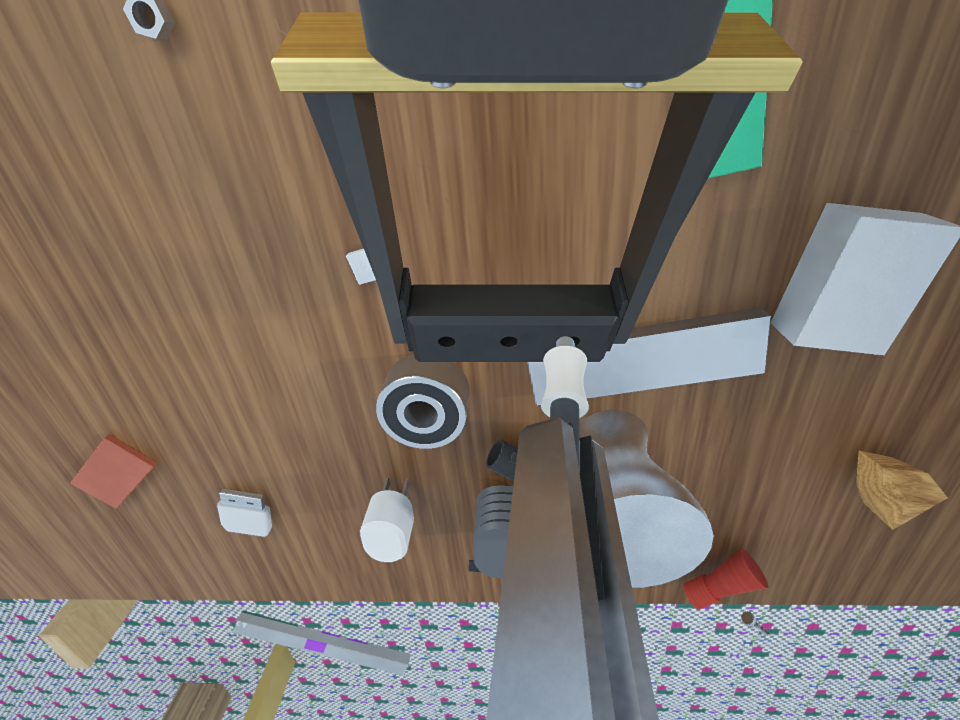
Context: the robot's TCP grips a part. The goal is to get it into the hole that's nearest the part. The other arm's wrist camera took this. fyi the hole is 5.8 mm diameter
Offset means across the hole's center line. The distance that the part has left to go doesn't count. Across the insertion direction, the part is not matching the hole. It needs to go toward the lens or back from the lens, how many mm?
Back from the lens, 6.2 mm.

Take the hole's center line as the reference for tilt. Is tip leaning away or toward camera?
away

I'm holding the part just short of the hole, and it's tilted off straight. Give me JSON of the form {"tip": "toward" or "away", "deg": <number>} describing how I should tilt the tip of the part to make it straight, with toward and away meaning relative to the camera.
{"tip": "toward", "deg": 10.0}

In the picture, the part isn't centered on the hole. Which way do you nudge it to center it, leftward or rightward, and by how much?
Rightward, 1.9 mm

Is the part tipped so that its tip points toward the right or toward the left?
Its tip points toward the right.

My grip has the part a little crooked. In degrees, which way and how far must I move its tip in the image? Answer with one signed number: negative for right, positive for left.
5.5°

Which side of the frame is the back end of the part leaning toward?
Left
